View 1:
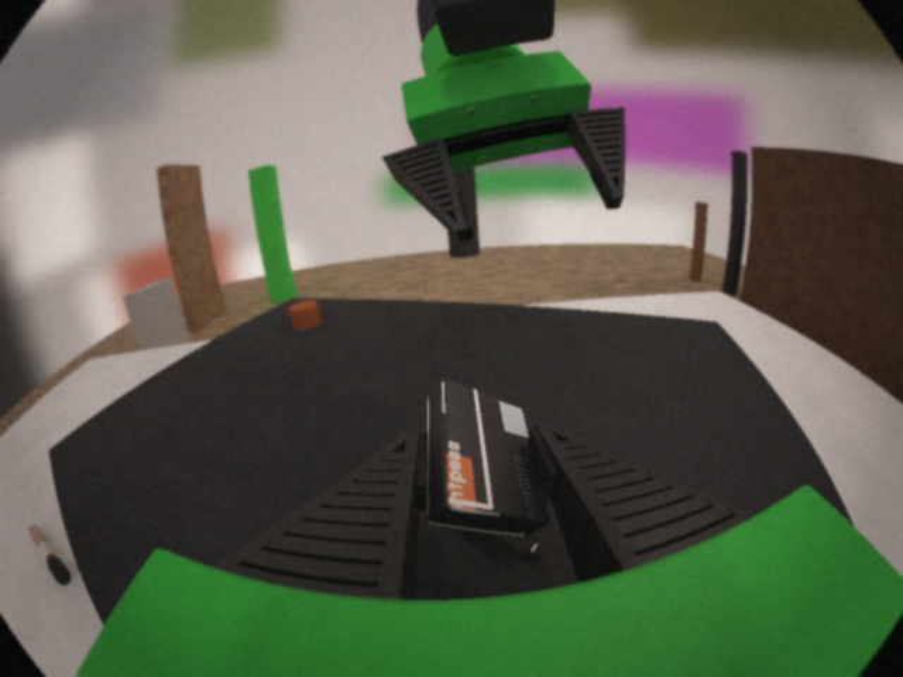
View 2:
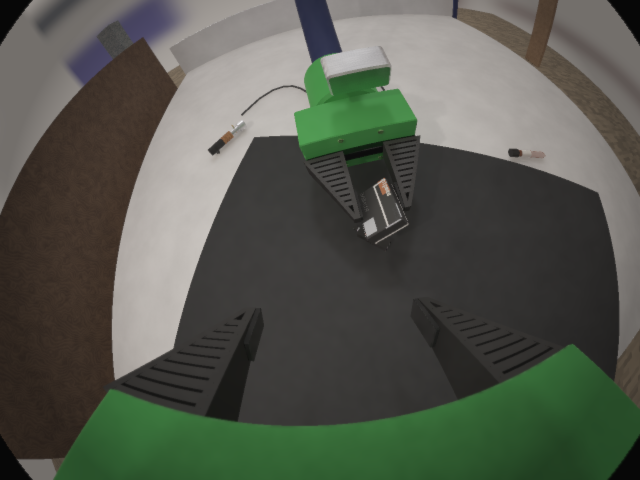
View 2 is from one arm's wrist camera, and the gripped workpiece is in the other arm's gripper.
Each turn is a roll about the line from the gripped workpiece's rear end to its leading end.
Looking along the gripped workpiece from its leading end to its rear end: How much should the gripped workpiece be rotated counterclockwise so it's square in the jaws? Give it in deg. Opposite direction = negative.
-30
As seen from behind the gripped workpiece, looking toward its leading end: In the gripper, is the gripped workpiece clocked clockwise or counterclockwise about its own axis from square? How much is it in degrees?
clockwise, 30 degrees
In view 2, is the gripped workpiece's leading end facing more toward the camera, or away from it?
toward
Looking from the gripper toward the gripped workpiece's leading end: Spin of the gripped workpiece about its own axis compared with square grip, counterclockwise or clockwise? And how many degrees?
clockwise, 30 degrees
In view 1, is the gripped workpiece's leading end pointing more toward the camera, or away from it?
away
